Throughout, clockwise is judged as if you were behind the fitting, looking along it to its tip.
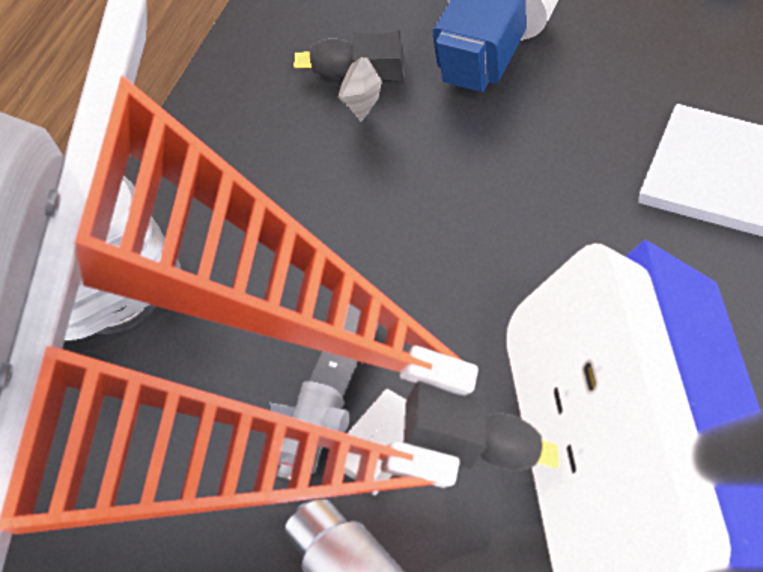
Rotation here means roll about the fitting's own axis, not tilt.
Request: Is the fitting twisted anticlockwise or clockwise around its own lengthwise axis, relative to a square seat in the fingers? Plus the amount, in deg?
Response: anticlockwise, 28.6°
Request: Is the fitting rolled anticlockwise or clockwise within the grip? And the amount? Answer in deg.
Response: anticlockwise, 28.6°
